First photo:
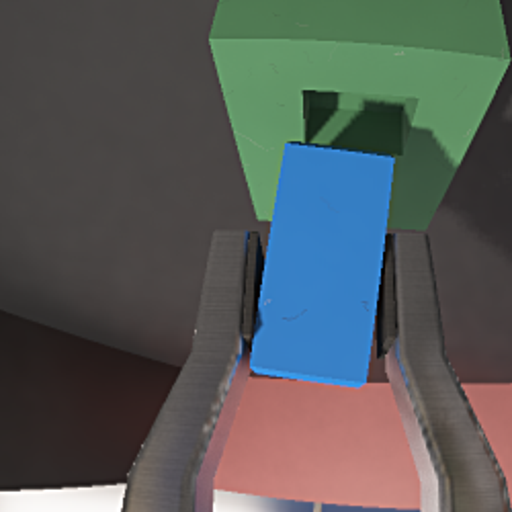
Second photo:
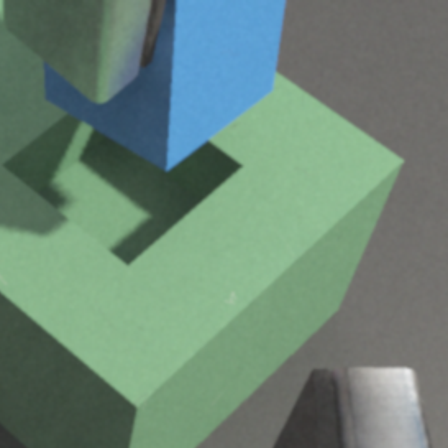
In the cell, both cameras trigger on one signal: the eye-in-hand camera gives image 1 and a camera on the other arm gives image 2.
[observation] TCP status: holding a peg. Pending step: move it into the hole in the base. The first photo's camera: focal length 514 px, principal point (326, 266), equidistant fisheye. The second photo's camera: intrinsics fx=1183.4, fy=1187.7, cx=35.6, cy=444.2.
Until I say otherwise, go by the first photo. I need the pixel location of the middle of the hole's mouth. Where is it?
(357, 125)

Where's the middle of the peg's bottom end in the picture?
(339, 163)

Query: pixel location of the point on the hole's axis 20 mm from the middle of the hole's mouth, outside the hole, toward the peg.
(354, 202)

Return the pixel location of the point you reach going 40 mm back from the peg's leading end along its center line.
(312, 347)

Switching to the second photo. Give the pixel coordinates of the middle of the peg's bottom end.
(158, 102)

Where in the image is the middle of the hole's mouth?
(122, 165)

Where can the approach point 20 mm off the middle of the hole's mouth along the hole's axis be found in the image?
(135, 63)

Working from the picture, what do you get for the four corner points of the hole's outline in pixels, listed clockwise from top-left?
(1, 165), (118, 73), (243, 165), (127, 266)

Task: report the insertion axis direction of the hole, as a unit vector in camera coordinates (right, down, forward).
[-0.02, 0.45, 0.89]

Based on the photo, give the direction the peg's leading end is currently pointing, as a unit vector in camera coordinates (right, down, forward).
[0.04, 0.59, 0.81]

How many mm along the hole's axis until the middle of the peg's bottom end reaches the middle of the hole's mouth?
12 mm

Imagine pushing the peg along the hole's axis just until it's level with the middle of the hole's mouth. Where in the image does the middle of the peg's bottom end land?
(149, 158)

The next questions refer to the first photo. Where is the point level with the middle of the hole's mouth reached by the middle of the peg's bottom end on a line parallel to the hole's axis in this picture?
(341, 119)

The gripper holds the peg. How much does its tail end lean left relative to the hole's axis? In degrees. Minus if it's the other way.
+5

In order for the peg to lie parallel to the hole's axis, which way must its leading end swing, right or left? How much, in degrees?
left, 5°

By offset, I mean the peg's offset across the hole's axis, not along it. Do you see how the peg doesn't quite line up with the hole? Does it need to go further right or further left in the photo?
It needs to go further right.

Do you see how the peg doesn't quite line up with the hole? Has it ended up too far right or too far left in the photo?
It's ended up too far left.

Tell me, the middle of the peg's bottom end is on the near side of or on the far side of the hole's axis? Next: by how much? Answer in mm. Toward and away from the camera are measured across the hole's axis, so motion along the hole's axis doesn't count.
near side, 2 mm

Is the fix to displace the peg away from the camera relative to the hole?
Yes

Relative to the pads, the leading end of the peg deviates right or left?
right

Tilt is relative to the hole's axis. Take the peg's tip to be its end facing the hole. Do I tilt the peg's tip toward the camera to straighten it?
No.

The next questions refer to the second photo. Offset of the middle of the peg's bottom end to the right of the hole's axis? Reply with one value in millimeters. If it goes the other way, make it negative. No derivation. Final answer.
+4

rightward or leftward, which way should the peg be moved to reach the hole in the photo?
leftward
